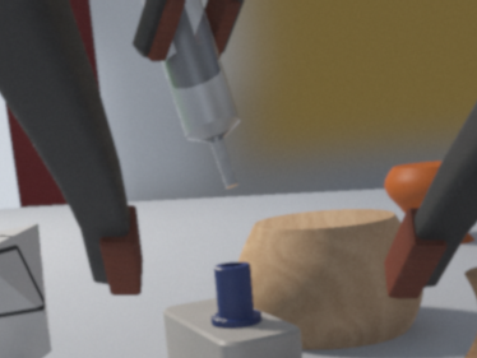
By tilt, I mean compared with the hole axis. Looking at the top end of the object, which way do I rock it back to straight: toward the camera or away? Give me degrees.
Toward the camera, 15°

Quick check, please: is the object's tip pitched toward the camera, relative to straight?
Yes

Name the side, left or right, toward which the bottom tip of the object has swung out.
right

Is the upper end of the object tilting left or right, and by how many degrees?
Left, 13 degrees

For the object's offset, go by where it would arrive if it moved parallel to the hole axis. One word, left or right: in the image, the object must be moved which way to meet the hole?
left

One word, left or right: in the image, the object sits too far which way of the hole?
right
